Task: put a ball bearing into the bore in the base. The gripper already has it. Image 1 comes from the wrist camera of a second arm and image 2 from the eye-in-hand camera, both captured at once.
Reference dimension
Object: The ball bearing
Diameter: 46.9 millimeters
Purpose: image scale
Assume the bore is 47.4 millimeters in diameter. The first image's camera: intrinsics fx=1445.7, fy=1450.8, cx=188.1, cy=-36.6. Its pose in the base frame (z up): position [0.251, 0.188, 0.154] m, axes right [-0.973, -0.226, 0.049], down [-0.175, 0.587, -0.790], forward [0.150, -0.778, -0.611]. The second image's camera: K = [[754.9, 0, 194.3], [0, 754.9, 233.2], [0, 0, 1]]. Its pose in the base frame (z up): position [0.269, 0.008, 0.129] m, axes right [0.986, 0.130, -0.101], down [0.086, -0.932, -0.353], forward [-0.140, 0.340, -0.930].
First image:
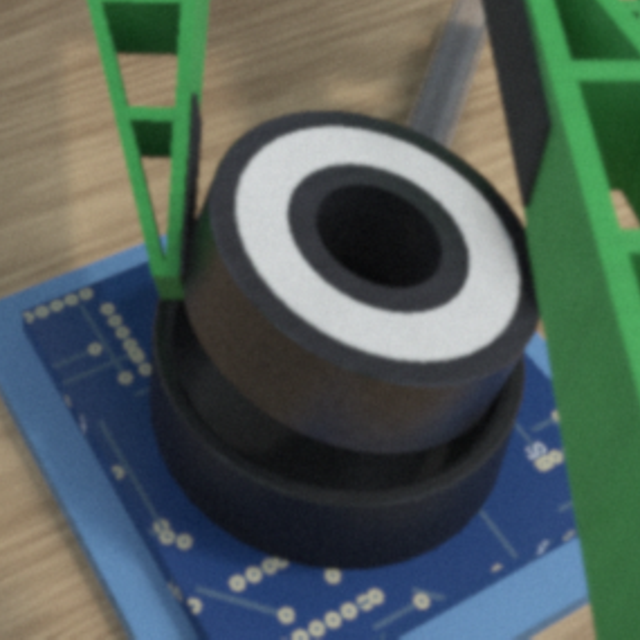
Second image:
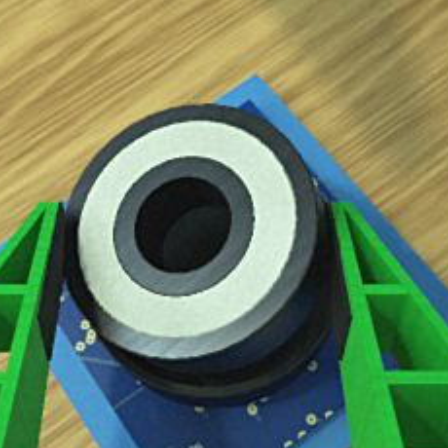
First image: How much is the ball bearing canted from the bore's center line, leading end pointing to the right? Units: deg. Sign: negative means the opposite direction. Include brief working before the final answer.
Leading end at x=344, y=302
10 mm back along its center line: x=367, y=256
If it were straight, that would be at x=352, y=254
The difference has a component of 15.1 px to the right
At about 7.49 px/mm, that's 15.1 / 7.49 = 2.0 mm
Its back end leans asin(2.0 / 10) = 12° that way, so its leading end points to the left
Final answer: -12

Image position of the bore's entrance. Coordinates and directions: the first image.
x=338, y=336

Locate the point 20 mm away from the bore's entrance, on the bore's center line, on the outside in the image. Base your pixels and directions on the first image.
x=355, y=241

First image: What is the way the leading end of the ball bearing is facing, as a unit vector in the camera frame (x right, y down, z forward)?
[-0.25, 0.76, 0.59]

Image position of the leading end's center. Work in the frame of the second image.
x=206, y=249

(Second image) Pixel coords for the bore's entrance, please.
x=209, y=262

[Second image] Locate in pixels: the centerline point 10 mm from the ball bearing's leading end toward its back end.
x=190, y=232

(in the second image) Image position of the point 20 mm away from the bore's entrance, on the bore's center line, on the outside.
x=200, y=225

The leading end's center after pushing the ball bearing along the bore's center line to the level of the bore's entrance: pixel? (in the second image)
x=209, y=262

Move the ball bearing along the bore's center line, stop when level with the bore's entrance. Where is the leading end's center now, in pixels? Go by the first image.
x=338, y=336

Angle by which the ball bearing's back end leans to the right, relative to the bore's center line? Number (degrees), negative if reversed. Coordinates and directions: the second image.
-12
